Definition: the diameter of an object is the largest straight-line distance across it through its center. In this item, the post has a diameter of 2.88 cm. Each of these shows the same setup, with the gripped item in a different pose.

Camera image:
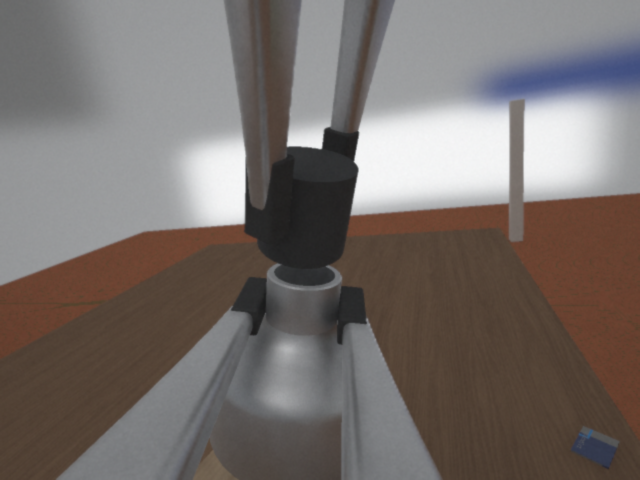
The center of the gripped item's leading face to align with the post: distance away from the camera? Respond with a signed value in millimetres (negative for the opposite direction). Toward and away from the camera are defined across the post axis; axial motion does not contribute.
0
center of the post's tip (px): (304, 273)
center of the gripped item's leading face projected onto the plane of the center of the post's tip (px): (299, 272)

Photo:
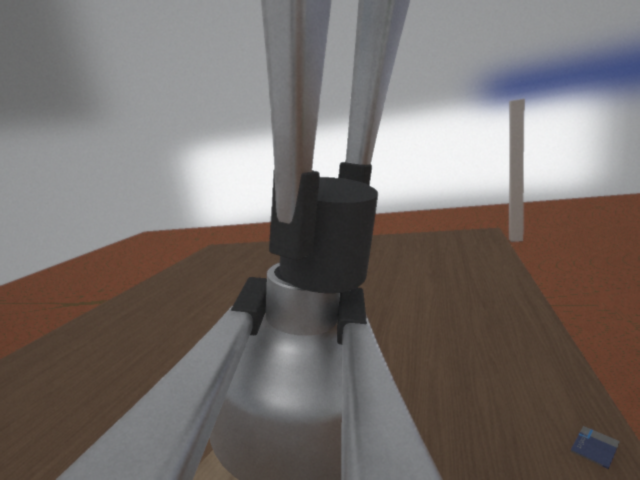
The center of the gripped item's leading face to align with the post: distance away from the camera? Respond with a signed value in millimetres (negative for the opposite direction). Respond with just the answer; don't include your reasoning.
4
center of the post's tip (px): (304, 273)
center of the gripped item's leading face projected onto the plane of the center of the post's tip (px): (322, 278)

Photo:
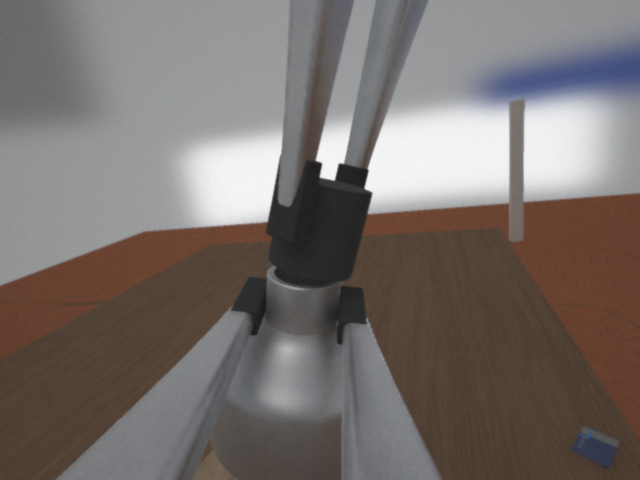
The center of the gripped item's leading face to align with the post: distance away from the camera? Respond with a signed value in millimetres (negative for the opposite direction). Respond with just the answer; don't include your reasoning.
1
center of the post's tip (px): (304, 273)
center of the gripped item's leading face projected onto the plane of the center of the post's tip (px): (309, 274)

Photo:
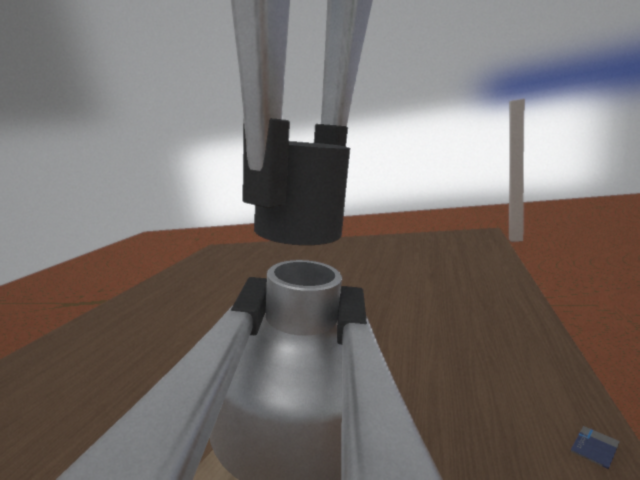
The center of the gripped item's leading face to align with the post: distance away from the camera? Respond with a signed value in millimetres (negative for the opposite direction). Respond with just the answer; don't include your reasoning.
0
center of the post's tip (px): (304, 273)
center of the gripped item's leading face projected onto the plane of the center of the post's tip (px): (295, 272)

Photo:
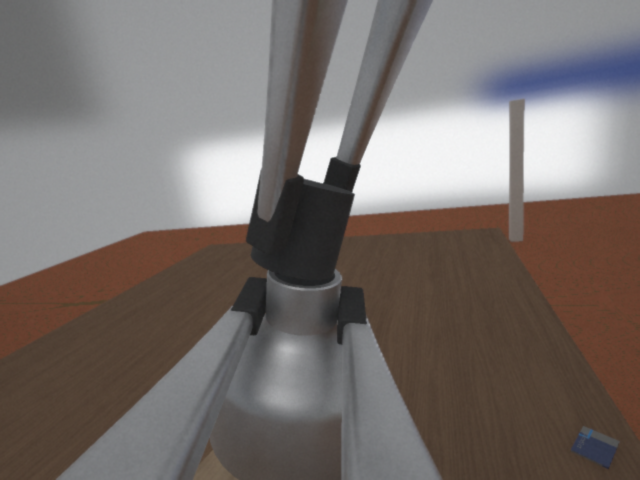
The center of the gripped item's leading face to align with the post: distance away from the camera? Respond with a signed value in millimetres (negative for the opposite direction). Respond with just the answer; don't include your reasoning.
-1
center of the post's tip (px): (304, 273)
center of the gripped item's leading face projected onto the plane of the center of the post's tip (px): (292, 271)

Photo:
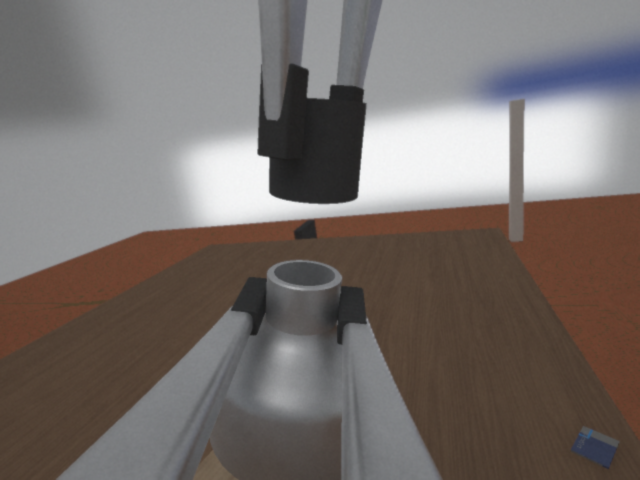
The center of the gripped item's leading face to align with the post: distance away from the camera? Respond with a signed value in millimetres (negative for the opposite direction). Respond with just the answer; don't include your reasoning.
-2
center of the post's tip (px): (304, 273)
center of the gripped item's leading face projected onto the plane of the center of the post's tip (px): (307, 271)

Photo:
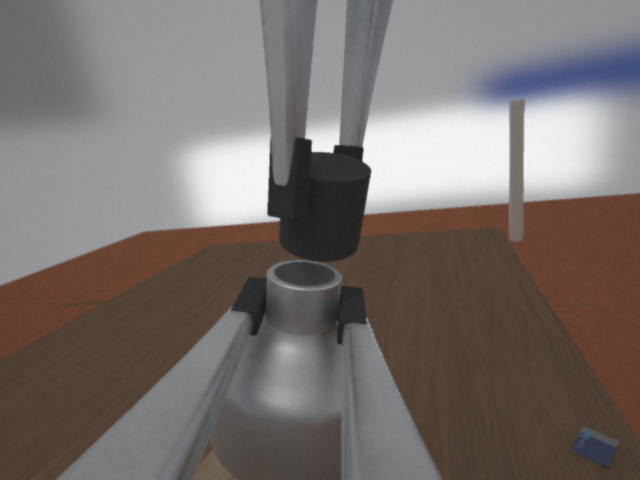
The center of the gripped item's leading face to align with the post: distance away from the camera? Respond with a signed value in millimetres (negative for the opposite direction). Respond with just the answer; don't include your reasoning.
-12
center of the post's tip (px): (304, 273)
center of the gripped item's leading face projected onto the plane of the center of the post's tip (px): (317, 263)

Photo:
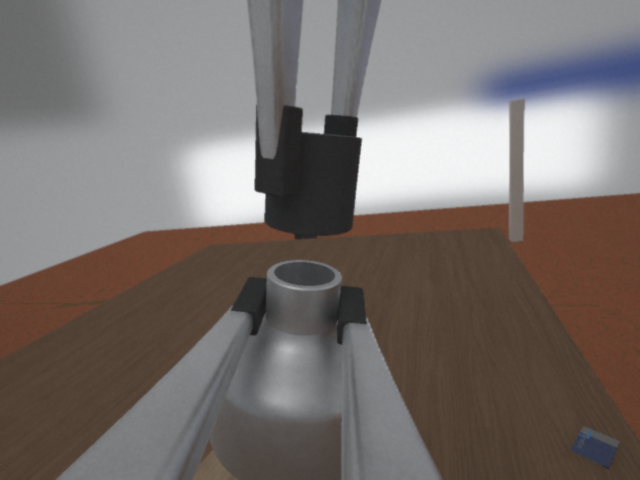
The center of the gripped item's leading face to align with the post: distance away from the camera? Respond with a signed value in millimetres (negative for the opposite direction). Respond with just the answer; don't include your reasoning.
0
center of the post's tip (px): (304, 273)
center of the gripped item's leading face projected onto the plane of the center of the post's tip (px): (304, 273)
